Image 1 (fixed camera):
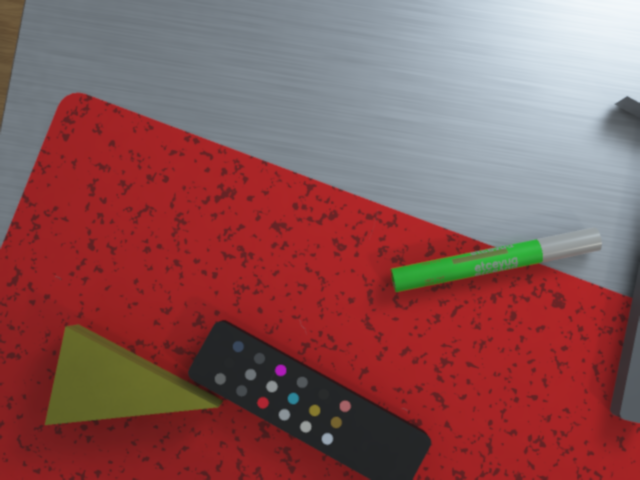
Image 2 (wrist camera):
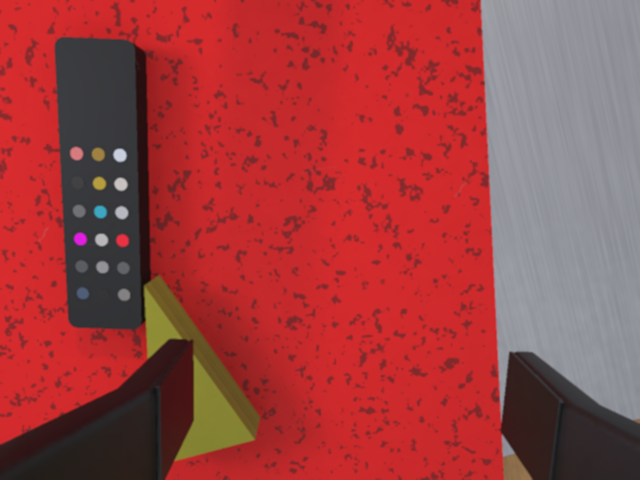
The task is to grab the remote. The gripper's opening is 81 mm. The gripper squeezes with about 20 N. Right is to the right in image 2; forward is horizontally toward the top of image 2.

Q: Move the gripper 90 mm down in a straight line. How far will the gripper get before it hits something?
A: All the way
